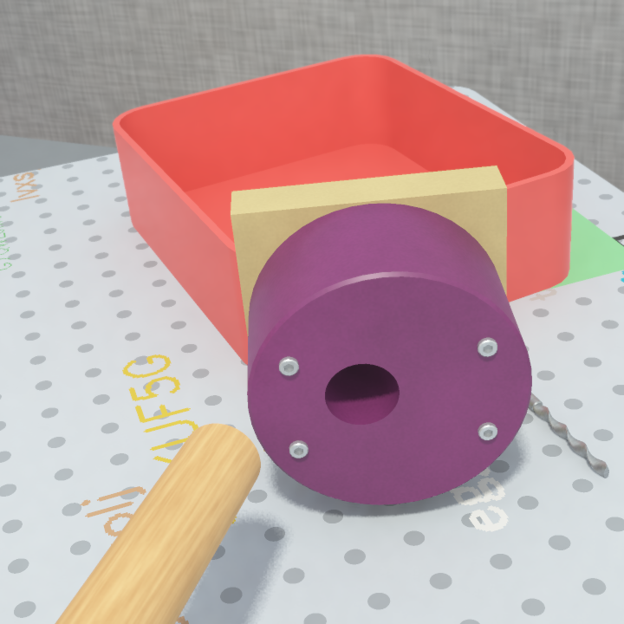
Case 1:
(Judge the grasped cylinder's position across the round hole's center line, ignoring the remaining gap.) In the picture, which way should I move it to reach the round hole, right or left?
right

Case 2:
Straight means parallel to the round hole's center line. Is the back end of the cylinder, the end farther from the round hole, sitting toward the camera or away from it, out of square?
Toward the camera

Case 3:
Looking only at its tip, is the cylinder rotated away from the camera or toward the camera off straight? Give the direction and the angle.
Away from the camera, 8°

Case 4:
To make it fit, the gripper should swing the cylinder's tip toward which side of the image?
Left

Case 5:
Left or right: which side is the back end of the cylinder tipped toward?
Left

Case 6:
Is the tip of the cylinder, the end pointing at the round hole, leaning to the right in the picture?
Yes
